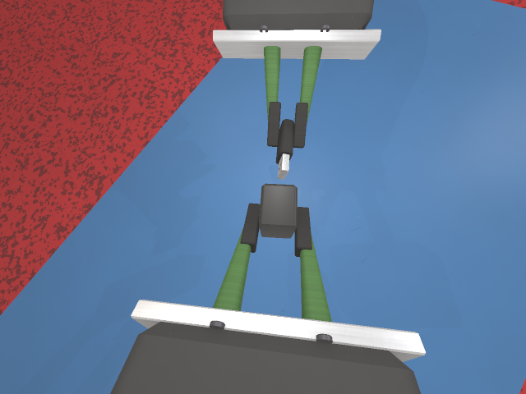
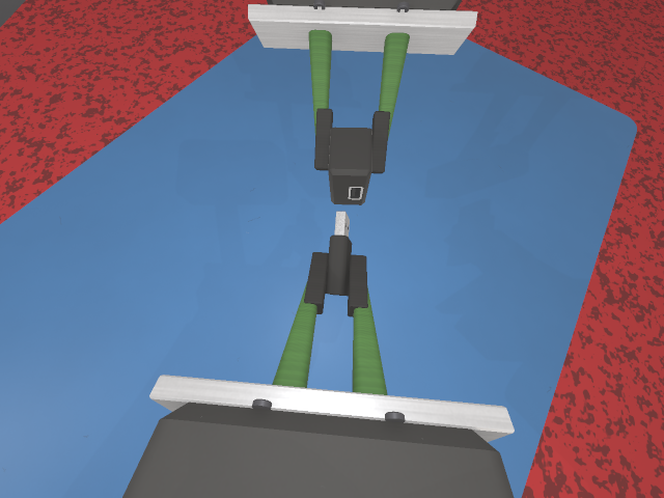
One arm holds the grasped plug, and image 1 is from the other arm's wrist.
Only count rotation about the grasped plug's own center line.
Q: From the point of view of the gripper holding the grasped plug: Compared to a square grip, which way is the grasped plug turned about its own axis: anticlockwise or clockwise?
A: Anticlockwise
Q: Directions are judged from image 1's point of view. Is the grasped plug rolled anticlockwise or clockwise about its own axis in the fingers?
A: Clockwise
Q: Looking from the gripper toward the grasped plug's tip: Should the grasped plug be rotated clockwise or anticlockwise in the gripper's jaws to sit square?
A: Clockwise
